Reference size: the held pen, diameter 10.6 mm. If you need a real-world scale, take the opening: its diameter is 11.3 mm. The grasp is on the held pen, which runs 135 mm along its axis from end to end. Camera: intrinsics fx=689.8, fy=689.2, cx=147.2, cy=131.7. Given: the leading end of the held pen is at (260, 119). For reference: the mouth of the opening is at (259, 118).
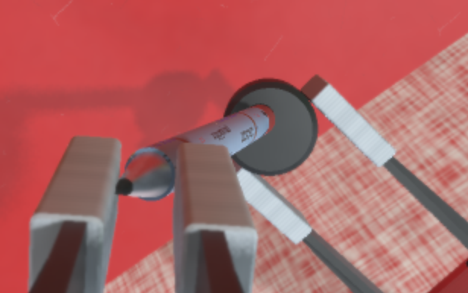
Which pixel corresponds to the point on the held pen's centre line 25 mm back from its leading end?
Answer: (246, 126)

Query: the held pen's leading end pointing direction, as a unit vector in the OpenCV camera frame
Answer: [0.34, -0.11, 0.94]

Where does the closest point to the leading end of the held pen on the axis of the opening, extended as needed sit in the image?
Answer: (260, 123)

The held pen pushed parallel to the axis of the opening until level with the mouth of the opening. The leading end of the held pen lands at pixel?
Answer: (260, 114)

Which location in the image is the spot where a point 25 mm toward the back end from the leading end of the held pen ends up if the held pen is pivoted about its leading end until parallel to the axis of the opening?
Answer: (262, 128)

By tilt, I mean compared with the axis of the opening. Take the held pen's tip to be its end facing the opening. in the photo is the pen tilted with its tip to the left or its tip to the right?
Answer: right

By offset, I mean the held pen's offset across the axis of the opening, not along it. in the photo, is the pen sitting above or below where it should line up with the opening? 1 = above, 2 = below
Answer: 1

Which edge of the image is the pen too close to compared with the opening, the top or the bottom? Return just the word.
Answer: top

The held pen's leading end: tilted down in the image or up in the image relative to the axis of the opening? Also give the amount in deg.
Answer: 1.3° down
